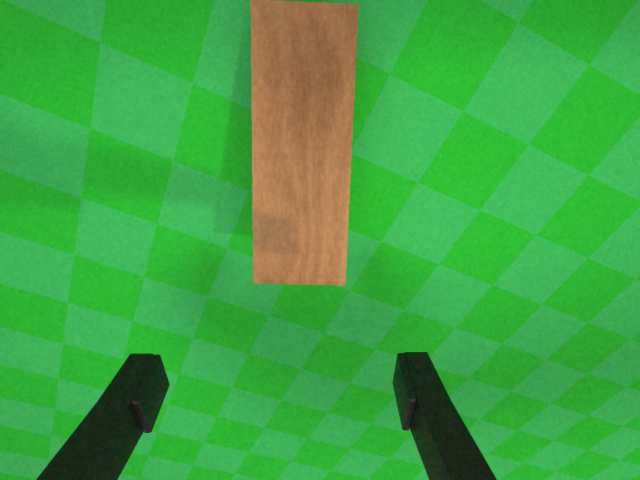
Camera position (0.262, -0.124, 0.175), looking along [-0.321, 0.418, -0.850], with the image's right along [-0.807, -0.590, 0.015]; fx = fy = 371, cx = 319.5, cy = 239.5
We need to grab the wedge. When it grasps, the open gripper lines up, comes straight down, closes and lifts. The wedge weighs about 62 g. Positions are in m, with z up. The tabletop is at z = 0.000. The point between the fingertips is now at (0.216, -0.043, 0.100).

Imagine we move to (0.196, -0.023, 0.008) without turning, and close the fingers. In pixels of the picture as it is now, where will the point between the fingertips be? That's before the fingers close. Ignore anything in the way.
(303, 265)

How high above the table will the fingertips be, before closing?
0.008 m

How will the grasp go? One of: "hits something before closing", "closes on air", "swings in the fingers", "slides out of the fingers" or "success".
closes on air
